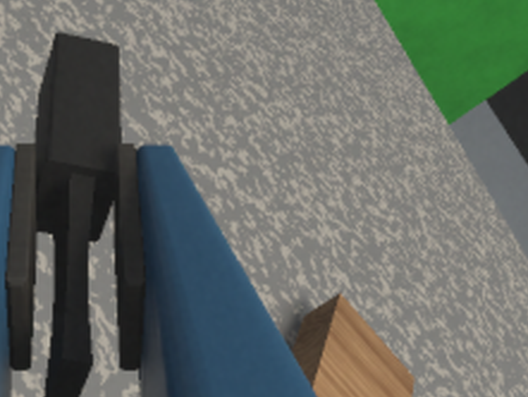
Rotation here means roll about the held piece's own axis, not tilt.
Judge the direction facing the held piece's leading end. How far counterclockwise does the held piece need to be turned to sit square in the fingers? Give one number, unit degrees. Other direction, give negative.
-13.7
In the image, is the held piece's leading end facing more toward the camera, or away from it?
away
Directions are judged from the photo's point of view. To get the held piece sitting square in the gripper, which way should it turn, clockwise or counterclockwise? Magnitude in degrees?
counterclockwise, 13.7 degrees
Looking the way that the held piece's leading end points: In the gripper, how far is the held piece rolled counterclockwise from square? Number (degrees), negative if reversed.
-13.7
